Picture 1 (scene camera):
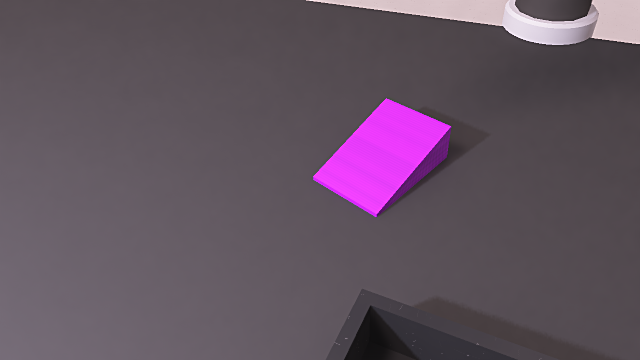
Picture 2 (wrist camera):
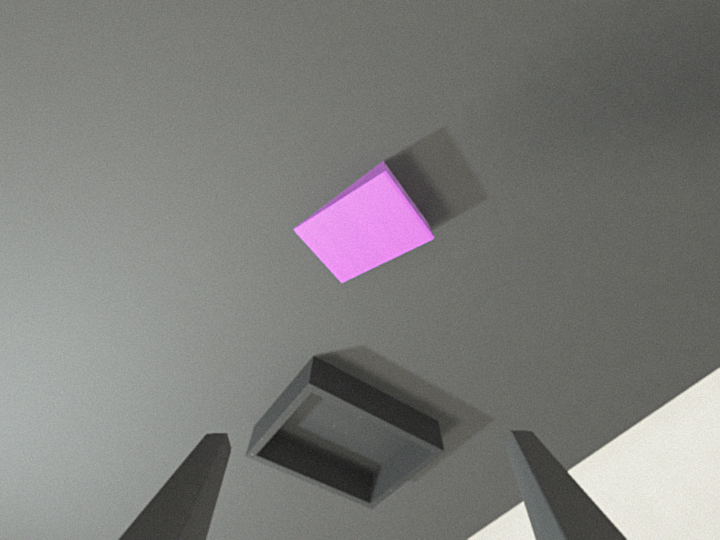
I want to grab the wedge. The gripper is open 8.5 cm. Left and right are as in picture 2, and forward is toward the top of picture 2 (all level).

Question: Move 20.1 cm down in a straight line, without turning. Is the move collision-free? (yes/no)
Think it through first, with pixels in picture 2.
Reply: Path of the gripper's tip: [368, 439] to [364, 212]
Height above the table: 19.1 cm to -1.0 cm
After 16.4 cm, a finger hits the wedge at [426, 232].
Answer: no
